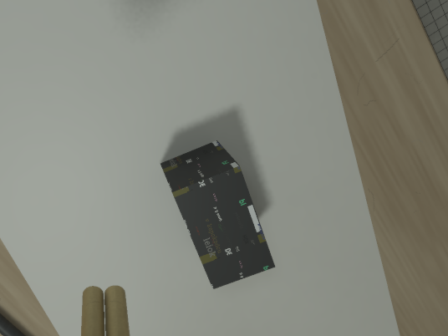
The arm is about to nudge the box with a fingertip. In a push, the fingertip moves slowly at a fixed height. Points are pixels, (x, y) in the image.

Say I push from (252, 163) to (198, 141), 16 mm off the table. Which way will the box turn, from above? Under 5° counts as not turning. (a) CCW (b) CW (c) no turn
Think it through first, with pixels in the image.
In the image, it goes mostly left.
The center of mass is at (215, 212). Projected to the push's height, it's at (211, 207).
The push's line passes above the center of mass.
Pushing left, above the center of mass, turns it counterclockwise.
Answer: a
